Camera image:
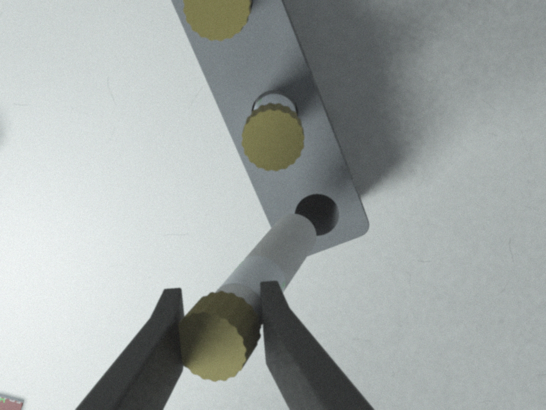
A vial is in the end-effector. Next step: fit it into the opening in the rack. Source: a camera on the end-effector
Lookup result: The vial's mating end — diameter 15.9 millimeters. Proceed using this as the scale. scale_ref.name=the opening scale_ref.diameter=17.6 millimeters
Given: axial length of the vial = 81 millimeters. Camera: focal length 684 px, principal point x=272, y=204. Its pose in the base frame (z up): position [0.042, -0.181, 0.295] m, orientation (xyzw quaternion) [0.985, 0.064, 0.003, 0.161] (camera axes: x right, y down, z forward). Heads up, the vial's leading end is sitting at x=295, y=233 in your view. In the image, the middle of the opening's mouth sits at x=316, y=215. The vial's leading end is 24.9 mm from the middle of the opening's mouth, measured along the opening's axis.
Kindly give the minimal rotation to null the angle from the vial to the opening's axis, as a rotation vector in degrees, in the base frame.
[-3, 16, 0]

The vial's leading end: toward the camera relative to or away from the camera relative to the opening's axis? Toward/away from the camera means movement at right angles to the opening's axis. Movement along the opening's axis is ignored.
Toward

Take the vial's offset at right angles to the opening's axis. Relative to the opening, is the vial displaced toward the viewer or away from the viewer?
Toward the viewer

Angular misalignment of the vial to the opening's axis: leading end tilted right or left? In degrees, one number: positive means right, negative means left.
+17

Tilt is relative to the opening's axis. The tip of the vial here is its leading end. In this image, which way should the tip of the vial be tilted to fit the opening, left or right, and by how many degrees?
Left, 17 degrees

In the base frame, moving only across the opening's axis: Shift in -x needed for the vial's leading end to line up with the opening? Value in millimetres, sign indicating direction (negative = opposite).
-8.9

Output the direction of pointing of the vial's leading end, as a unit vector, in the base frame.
[0.28, 0.05, -0.96]

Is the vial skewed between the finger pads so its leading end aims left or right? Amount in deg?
21 degrees right

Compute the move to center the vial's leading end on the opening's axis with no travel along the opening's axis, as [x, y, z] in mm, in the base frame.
[8.9, -0.4, 0.0]

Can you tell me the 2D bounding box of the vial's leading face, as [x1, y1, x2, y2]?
[276, 215, 314, 252]

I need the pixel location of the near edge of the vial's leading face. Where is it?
x=293, y=214

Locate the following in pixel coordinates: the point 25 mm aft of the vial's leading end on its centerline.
x=275, y=260

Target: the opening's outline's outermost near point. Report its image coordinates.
x=315, y=193

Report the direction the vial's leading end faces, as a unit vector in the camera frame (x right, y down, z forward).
[0.30, -0.31, 0.90]

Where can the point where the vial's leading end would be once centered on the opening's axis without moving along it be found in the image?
x=320, y=238

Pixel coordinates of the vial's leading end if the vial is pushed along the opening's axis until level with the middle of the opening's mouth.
x=294, y=211

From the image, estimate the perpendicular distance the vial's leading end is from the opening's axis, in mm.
8.9
